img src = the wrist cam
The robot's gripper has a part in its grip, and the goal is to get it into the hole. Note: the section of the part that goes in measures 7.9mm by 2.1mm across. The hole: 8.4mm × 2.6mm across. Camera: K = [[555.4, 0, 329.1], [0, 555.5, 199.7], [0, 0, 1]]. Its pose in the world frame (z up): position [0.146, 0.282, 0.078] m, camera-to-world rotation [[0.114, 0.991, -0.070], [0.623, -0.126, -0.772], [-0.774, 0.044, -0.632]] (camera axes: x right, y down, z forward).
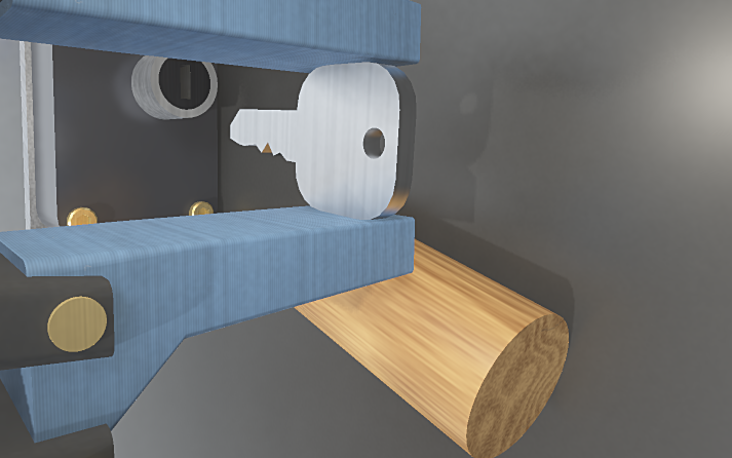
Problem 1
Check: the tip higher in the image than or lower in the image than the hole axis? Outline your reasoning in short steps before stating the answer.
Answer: Tip at [235, 131], hole at [185, 81]
Gap along the axis ≈ 44.1 mm
Pushed straight in, it lands at [143, 134]
Its miss has a component of 47.7 px down in the image
Scale that way ≈ 4.17 px/mm
Offset = 47.7 / 4.17 = 11.4 mm
=> Lower

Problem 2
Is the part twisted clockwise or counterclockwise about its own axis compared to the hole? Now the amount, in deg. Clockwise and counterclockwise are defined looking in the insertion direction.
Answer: 1° counterclockwise

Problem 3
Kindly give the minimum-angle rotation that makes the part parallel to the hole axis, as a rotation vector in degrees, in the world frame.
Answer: [1, 0, 3]

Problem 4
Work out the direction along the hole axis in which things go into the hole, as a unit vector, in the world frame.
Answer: [-0.20, -0.98, 0.00]

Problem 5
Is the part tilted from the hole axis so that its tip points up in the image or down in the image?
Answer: Up

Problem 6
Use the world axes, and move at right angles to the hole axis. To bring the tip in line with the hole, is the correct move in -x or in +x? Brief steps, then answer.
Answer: Move down in the image ≈ -11.4 mm, along [0.96, -0.20, -0.18]
Move away from the camera ≈ 13.1 mm, along [-0.17, 0.04, -0.98]
x: -11.4 × 0.96 + 13.1 × -0.17 = -13.2 mm
=> -x

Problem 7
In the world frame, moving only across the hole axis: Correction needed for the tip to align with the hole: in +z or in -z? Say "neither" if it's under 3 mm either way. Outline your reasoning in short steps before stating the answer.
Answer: Move down in the image ≈ -11.4 mm, along [0.96, -0.20, -0.18]
Move away from the camera ≈ 13.1 mm, along [-0.17, 0.04, -0.98]
z: -11.4 × -0.18 + 13.1 × -0.98 = -10.8 mm
=> -z

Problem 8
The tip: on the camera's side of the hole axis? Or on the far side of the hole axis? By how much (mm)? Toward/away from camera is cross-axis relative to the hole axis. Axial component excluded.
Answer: 13.1 mm to the camera's side

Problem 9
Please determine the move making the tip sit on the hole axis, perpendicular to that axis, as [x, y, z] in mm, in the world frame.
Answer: [-13.3, 2.7, -10.9]

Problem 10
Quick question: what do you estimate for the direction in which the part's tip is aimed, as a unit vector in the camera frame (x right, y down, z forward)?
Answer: [-0.65, -0.13, 0.75]

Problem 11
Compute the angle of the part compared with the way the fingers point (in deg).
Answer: 91

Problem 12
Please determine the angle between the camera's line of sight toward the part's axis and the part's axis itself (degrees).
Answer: 31
